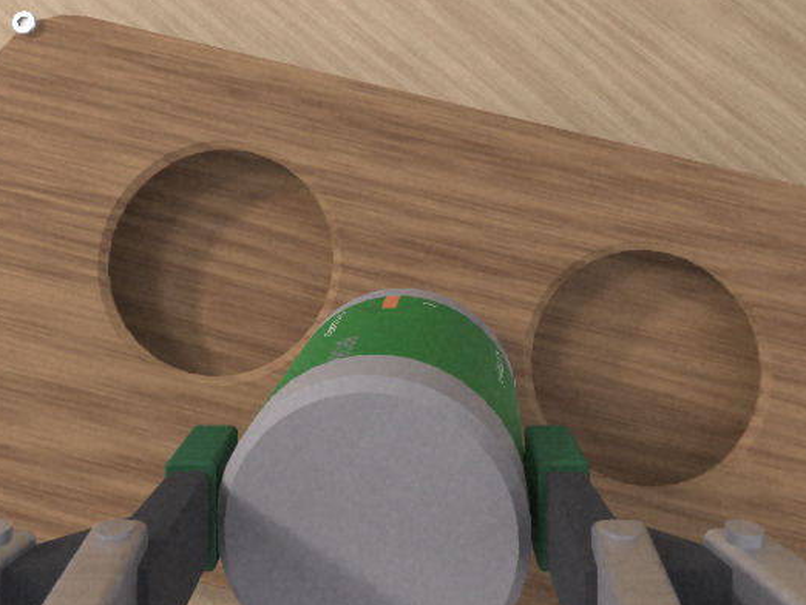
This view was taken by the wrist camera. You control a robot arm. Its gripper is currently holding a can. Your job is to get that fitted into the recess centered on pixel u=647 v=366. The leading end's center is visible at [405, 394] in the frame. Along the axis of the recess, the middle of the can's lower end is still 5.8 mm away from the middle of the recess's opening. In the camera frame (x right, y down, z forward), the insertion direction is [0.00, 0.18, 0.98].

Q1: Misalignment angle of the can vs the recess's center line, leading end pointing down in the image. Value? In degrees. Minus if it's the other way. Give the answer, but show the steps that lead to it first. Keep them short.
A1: Leading end at [405, 394]
50 mm back along its center line: [376, 509]
If it were straight, that would be at [403, 431]
The difference has a component of 79.2 px down in the image
At about 6.58 px/mm, that's 79.2 / 6.58 = 12.0 mm
Its back end leans asin(12.0 / 50) = 14° that way, so its leading end points up in the image
So: -14
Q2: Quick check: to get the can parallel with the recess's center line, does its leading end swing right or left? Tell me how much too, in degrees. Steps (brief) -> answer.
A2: Leading end at [405, 394]
50 mm back along its center line: [376, 509]
If it were straight, that would be at [403, 431]
The difference has a component of 26.7 px left
At about 6.25 px/mm, that's 26.7 / 6.25 = 4.3 mm
Its back end leans asin(4.3 / 50) = 5° that way, so its leading end points right
So: Left, 5°
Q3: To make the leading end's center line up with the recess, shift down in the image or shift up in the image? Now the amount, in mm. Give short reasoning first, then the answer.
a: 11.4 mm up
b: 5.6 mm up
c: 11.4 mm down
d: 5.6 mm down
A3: Leading end at [405, 394], recess at [647, 366]
Gap along the axis ≈ 5.8 mm
Pushed straight in, it lands at [405, 391]
Its miss has a component of 25.6 px down in the image
Scale that way ≈ 4.57 px/mm
Offset = 25.6 / 4.57 = 5.6 mm
So: b
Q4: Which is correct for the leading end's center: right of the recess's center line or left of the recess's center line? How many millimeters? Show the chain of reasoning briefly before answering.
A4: Leading end at [405, 394], recess at [647, 366]
Gap along the axis ≈ 5.8 mm
Pushed straight in, it lands at [405, 391]
Its miss has a component of 242.8 px left
Scale that way ≈ 4.42 px/mm
Offset = 242.8 / 4.42 = 54.9 mm
So: Left, 54.9 mm
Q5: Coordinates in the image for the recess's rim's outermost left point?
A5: [532, 366]
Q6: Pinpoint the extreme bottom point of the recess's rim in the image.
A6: [653, 488]
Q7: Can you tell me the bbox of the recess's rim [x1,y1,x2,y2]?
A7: [532, 250, 763, 487]
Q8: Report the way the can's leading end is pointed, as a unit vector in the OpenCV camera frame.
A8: [0.09, -0.06, 0.99]
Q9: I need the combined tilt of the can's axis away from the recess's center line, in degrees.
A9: 15°
